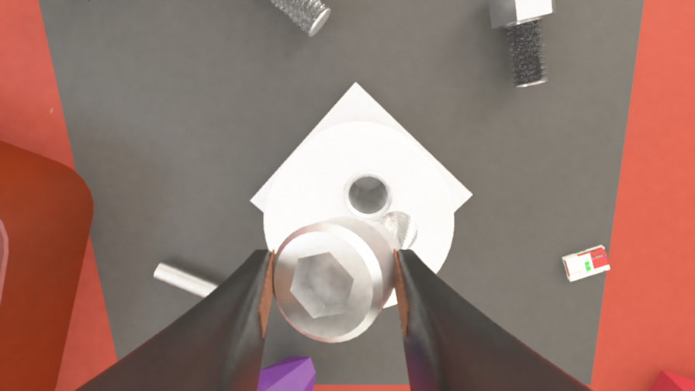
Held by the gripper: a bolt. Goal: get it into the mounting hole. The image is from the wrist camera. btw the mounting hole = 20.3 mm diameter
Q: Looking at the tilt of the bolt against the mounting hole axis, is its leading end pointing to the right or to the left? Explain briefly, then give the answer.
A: Leading end at (397, 230)
50 mm back along its center line: (369, 250)
If it were straight, that would be at (408, 278)
The difference has a component of 35.2 px to the left
At about 2.81 px/mm, that's 35.2 / 2.81 = 12.5 mm
Its back end leans asin(12.5 / 50) = 14° that way, so its leading end points to the right
Answer: Right
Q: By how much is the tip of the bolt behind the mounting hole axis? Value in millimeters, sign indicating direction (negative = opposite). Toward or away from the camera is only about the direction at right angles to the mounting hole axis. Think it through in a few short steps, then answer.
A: Leading end at (397, 230), mounting hole at (368, 196)
Gap along the axis ≈ 16.0 mm
Pushed straight in, it lands at (395, 219)
Its miss has a component of 26.8 px away from the viewer
Scale that way ≈ 1.86 px/mm
Offset = 26.8 / 1.86 = 14.4 mm
Answer: 14.4
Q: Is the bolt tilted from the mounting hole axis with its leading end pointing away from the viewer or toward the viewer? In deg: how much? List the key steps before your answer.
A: Leading end at (397, 230)
50 mm back along its center line: (369, 250)
If it were straight, that would be at (408, 278)
The difference has a component of 28.6 px toward the viewer
At about 2.58 px/mm, that's 28.6 / 2.58 = 11.1 mm
Its back end leans asin(11.1 / 50) = 13° that way, so its leading end points away from the viewer
Answer: Away, 13°
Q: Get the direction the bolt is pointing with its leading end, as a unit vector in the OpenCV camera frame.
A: [0.32, -0.06, 0.94]
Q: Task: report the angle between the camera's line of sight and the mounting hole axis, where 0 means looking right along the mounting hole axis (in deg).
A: 15°
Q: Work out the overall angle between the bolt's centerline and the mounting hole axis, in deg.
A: 20°
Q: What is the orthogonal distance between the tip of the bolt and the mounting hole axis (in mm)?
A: 19.0 mm
